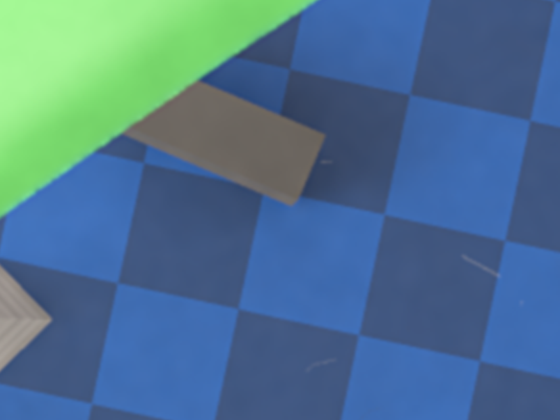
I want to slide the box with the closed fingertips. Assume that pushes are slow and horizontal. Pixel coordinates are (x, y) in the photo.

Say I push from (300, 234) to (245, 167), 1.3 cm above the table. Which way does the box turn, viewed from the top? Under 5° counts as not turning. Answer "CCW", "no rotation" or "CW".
CCW
